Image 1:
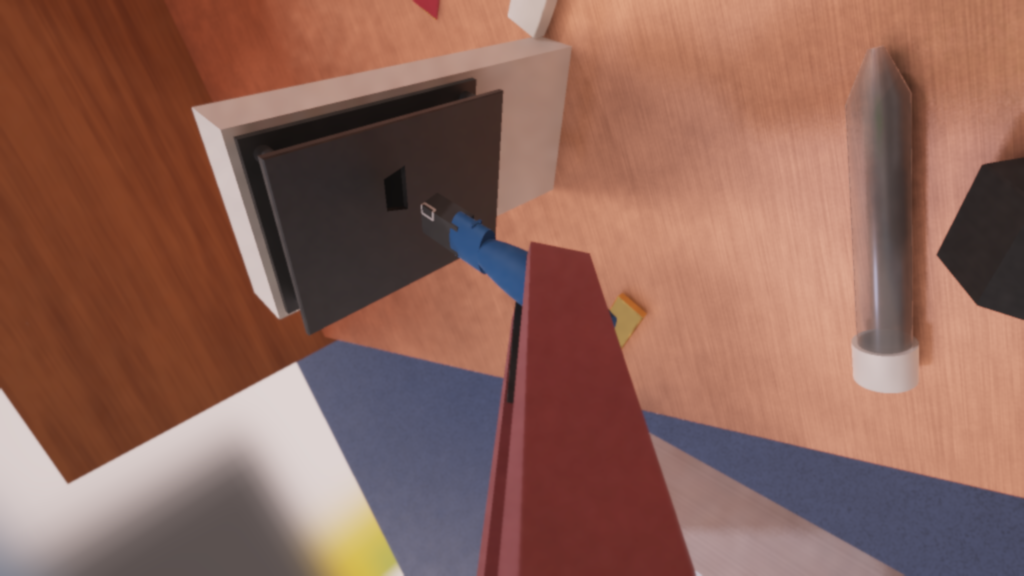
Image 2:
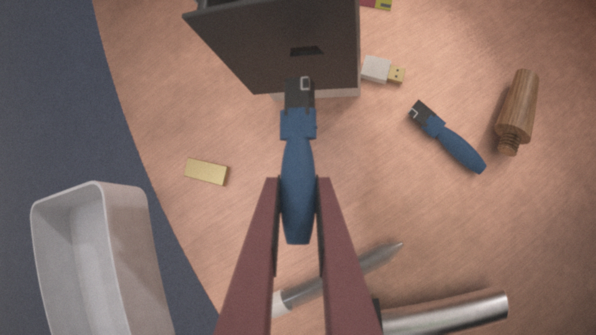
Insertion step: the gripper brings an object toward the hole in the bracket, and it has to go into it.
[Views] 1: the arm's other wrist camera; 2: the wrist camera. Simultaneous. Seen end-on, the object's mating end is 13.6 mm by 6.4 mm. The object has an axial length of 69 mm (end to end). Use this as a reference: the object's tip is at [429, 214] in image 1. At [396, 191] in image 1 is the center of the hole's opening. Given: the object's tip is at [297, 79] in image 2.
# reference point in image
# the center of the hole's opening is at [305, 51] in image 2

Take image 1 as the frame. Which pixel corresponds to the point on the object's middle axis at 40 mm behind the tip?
[521, 275]

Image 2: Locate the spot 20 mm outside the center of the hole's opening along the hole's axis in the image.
[305, 93]

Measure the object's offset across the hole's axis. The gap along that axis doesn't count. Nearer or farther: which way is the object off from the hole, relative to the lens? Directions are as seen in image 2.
Farther

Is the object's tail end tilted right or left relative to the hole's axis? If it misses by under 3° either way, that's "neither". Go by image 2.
neither

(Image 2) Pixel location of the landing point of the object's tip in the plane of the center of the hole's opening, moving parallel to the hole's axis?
[297, 55]

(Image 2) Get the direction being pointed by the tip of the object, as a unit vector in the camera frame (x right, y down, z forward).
[0.00, -0.99, 0.14]

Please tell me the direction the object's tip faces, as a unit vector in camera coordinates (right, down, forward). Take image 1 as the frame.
[-0.71, -0.49, 0.51]

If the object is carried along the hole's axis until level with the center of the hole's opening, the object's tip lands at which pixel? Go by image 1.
[406, 199]

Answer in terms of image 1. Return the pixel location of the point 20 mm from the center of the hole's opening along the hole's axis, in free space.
[436, 218]
